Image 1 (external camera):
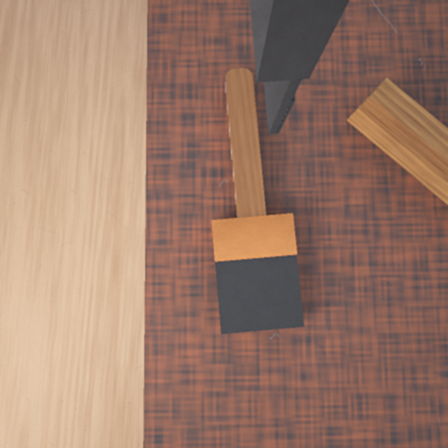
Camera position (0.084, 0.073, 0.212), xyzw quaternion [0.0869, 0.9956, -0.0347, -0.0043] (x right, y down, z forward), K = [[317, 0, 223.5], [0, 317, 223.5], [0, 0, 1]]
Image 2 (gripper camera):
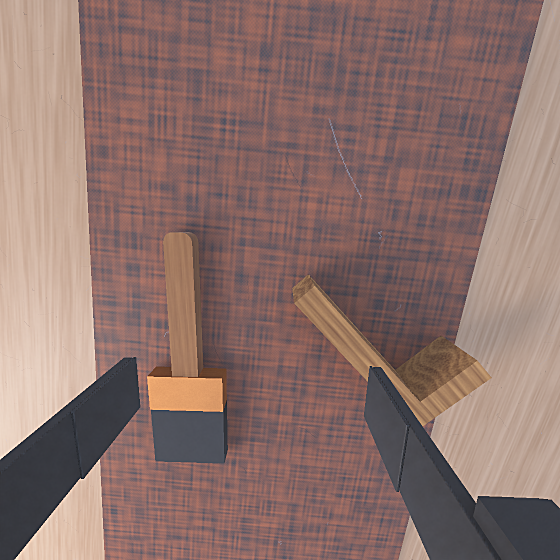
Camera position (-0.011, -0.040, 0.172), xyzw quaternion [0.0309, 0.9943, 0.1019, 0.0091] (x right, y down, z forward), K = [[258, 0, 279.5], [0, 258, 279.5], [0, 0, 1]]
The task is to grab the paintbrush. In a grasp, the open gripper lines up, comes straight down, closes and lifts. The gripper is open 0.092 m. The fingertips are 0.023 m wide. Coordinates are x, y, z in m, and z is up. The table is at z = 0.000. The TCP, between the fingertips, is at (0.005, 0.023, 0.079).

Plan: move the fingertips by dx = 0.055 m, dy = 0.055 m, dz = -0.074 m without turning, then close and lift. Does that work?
Yes.

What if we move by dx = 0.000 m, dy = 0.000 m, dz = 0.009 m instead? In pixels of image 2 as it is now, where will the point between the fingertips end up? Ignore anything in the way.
(249, 402)
